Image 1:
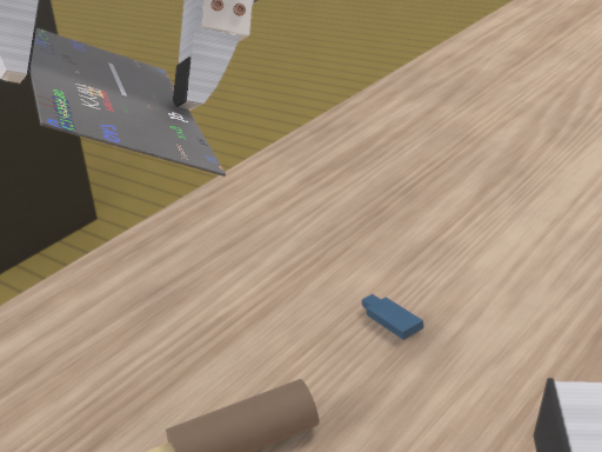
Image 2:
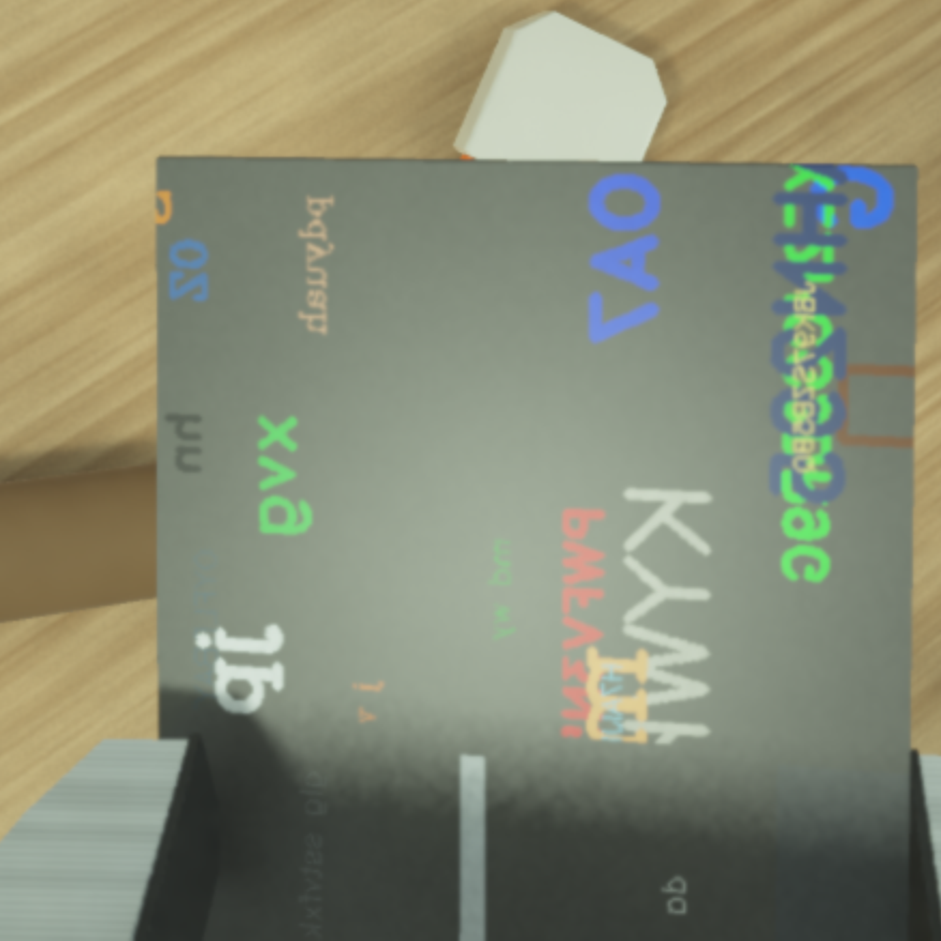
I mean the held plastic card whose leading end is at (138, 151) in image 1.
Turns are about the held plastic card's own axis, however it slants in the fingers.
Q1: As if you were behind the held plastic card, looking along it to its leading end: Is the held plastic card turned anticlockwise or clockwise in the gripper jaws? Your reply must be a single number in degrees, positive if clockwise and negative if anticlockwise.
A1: -8
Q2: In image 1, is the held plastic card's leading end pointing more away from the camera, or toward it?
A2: toward
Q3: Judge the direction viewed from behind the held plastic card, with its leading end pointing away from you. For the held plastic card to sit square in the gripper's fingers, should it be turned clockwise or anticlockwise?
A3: clockwise
